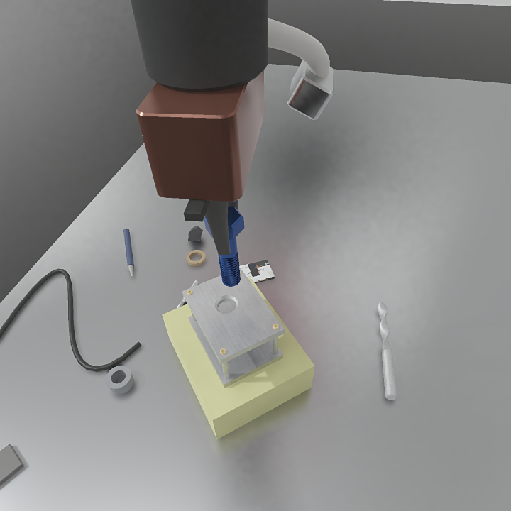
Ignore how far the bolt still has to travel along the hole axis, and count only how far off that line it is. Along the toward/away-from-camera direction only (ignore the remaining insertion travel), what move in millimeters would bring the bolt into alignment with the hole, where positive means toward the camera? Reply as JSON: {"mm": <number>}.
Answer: {"mm": -2.1}

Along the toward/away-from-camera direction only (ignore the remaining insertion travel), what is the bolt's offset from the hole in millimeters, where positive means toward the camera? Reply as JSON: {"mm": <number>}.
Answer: {"mm": 2.1}

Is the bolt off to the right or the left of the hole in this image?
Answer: The right

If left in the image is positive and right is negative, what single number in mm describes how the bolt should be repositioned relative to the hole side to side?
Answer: +6.3 mm
